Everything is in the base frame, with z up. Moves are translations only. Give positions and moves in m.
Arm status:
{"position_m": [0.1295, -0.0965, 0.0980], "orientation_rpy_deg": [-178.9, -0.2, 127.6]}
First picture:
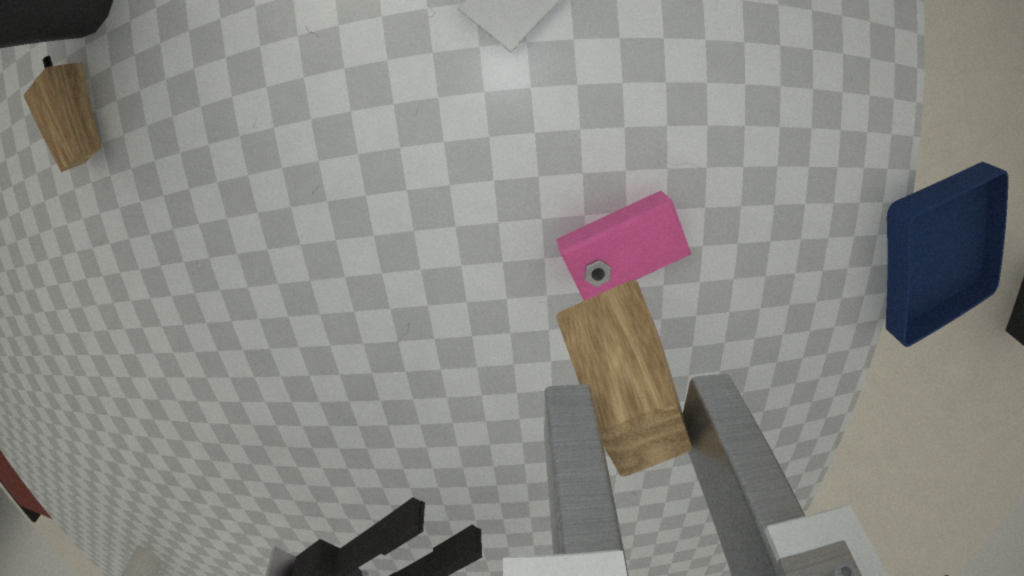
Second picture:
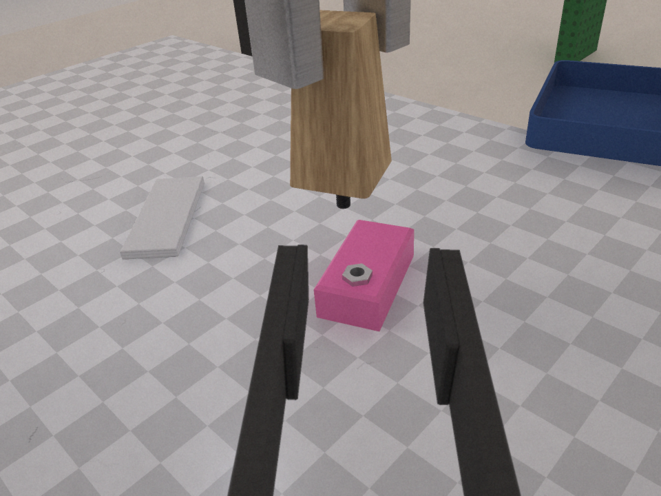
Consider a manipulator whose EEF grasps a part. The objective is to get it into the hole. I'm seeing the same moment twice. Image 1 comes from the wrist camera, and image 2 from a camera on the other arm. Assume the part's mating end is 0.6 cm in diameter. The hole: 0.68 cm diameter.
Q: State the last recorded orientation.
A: [-178.9, -0.2, 127.6]
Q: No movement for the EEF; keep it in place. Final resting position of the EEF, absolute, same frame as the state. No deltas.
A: [0.1295, -0.0965, 0.0980]
